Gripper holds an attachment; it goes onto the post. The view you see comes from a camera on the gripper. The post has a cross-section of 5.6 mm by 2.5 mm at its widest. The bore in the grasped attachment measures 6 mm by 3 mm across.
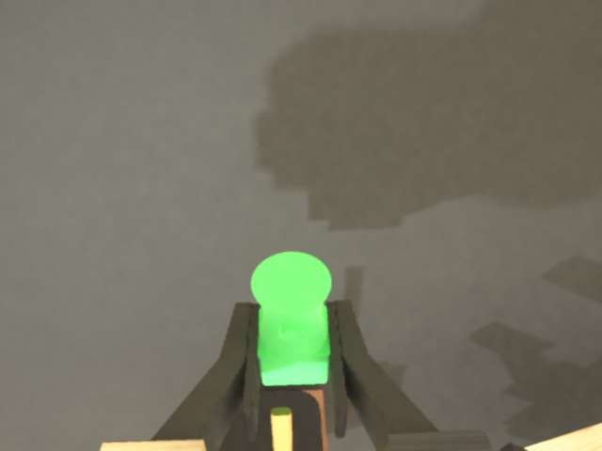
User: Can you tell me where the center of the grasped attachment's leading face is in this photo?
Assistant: x=294, y=359

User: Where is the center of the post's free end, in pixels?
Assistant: x=280, y=411

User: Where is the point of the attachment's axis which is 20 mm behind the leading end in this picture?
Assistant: x=293, y=322

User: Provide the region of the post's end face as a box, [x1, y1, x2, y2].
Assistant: [270, 407, 291, 416]

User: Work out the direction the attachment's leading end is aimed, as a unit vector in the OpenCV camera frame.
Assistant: [0.01, 0.66, 0.75]

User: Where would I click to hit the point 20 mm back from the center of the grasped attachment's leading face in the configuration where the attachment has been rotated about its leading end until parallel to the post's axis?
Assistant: x=293, y=303

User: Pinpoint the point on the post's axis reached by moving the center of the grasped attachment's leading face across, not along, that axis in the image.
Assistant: x=278, y=373

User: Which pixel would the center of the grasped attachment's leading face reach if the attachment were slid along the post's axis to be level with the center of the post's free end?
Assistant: x=295, y=397

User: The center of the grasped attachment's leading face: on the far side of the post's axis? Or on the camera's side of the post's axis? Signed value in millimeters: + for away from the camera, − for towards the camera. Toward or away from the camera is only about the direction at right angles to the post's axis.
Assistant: 3.9

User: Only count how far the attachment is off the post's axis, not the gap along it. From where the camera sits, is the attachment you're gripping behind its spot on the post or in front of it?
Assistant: Behind

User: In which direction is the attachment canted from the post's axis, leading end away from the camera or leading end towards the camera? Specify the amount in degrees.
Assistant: away, 14°

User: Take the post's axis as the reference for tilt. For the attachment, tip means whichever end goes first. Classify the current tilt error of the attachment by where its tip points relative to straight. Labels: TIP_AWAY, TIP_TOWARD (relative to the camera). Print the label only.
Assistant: TIP_AWAY

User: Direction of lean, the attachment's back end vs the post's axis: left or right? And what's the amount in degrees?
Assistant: left, 1°

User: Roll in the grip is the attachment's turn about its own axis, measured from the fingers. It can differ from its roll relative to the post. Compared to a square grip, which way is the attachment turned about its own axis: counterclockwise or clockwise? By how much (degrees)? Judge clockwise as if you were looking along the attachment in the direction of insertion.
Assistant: 0°
